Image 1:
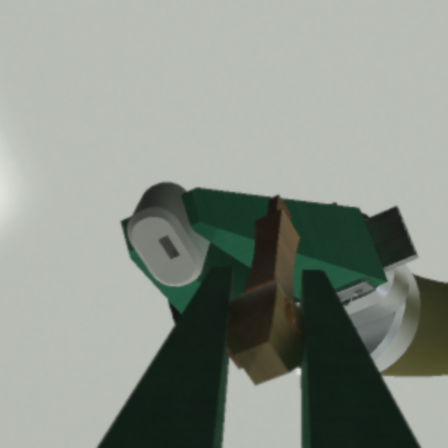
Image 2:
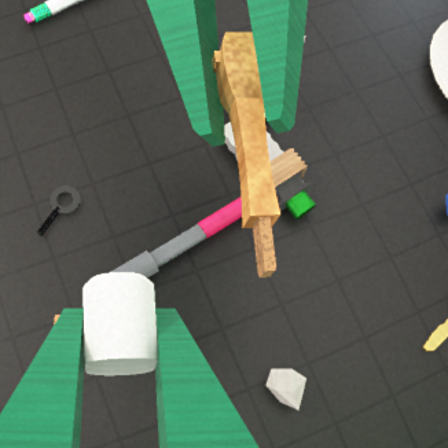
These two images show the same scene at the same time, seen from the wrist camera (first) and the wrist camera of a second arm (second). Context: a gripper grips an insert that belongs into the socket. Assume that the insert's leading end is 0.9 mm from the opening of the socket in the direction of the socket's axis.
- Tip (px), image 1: (280, 205)
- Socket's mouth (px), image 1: (169, 247)
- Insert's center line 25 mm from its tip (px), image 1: (273, 262)
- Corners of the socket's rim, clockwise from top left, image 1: (157, 239), (167, 235), (180, 255), (170, 259)
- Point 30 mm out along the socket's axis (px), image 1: (141, 319)
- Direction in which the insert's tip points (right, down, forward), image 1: [0.06, -0.36, 0.93]
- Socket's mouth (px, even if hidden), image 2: (126, 285)
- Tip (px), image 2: (267, 274)
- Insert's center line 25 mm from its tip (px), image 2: (253, 162)
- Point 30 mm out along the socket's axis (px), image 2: (120, 150)
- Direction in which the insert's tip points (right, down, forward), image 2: [0.04, 0.91, -0.41]
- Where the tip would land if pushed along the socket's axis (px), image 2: (267, 278)
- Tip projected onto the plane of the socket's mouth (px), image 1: (280, 203)
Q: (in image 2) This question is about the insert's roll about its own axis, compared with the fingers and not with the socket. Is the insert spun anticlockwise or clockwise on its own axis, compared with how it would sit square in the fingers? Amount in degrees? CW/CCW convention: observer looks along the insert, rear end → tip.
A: 30 degrees anticlockwise
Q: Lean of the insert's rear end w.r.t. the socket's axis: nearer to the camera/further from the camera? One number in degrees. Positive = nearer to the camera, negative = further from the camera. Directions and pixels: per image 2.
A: 1
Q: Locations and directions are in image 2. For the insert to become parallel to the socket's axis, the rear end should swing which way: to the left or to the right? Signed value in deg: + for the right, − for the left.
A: 0
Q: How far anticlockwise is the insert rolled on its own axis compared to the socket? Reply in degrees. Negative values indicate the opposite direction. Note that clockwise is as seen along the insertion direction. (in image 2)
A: 0
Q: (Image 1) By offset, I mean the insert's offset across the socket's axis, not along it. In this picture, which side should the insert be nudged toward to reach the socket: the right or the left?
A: It should be nudged toward the left.
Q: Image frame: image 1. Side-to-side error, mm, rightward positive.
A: 21.8 mm
